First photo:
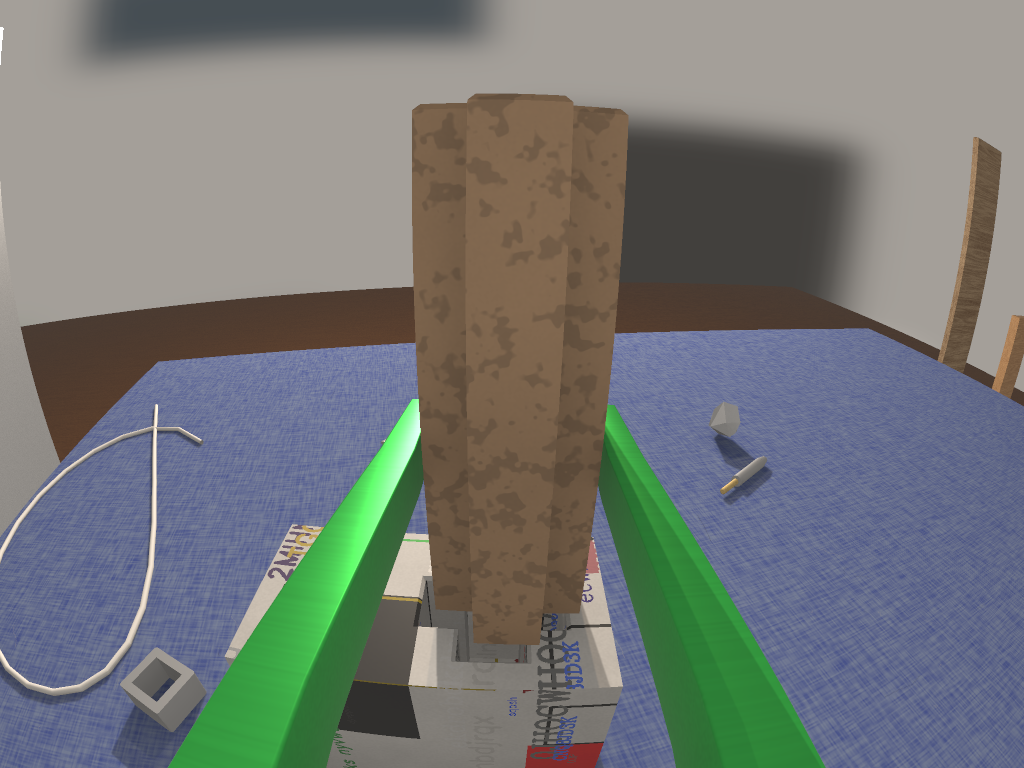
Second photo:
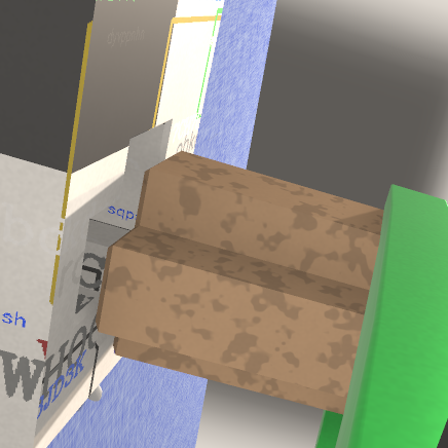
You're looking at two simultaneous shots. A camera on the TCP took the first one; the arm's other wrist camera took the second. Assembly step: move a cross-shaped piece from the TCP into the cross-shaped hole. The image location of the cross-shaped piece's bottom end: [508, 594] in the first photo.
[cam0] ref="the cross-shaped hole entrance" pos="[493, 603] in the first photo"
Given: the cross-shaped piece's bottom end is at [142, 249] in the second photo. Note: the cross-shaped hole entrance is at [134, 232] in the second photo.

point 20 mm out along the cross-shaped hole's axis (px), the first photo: [493, 550]
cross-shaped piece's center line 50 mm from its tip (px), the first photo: [512, 437]
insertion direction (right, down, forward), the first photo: [-0.03, 0.92, 0.39]
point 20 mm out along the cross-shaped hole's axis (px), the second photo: [238, 261]
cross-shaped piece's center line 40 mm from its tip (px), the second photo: [341, 304]
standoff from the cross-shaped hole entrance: 1.3 mm
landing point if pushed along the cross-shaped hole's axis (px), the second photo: [136, 247]
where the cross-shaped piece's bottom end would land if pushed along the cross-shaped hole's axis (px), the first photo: [507, 597]
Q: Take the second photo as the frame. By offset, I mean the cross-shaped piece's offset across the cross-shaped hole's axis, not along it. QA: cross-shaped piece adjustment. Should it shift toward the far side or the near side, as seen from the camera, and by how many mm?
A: Near side, 3.9 mm
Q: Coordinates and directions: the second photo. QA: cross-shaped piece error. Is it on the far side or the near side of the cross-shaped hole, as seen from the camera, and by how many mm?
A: Far side, 3.9 mm
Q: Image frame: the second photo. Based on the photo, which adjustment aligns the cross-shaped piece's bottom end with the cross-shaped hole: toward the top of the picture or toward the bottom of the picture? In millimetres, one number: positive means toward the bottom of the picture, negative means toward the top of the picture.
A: -2.6
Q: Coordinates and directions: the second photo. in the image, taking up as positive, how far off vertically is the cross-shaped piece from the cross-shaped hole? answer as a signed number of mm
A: -2.6 mm
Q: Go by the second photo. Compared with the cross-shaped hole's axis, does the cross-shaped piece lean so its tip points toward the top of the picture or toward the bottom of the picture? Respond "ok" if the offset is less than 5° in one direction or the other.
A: ok
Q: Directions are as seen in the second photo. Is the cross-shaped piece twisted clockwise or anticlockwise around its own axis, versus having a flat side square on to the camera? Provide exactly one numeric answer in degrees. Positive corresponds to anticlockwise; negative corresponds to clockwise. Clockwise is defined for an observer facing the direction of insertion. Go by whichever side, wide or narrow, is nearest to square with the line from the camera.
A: 25.1
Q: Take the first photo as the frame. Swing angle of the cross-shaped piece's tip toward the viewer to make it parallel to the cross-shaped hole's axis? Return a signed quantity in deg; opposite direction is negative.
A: 0.0
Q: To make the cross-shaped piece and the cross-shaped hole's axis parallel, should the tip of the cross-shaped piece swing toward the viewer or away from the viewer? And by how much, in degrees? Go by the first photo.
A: 0.0°
